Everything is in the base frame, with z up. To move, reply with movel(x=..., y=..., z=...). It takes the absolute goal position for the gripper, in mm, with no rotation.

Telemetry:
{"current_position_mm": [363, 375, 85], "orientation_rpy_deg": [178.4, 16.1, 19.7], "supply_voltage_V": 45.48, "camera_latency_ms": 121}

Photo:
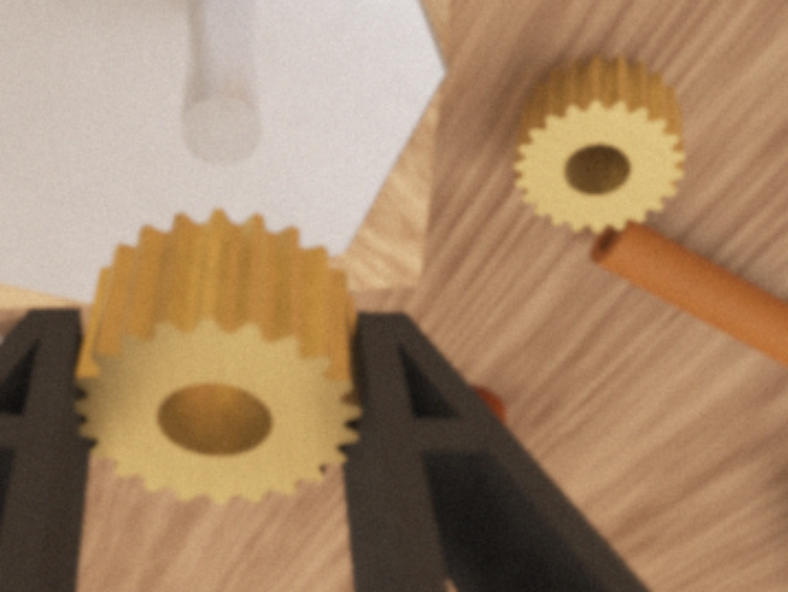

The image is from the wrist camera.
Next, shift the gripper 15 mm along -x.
movel(x=348, y=375, z=85)
